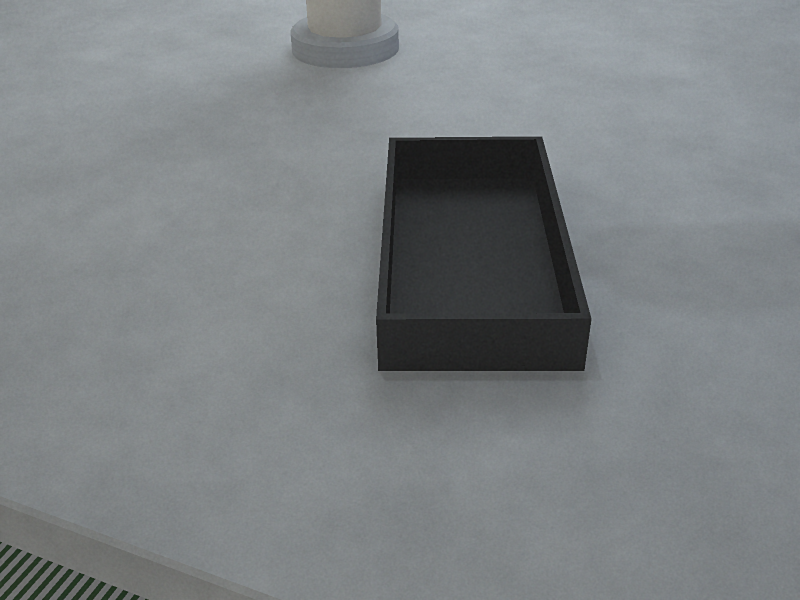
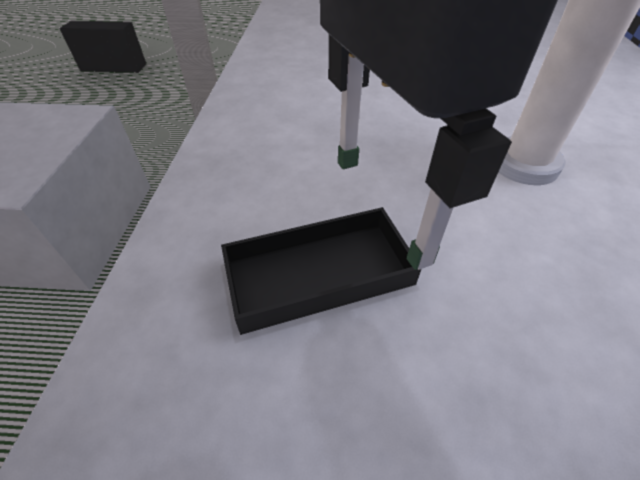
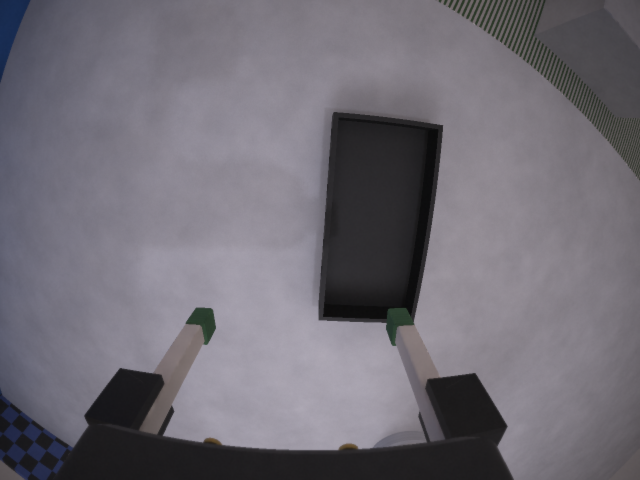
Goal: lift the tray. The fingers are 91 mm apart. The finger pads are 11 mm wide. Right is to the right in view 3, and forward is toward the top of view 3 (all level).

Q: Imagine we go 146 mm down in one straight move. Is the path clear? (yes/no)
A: no
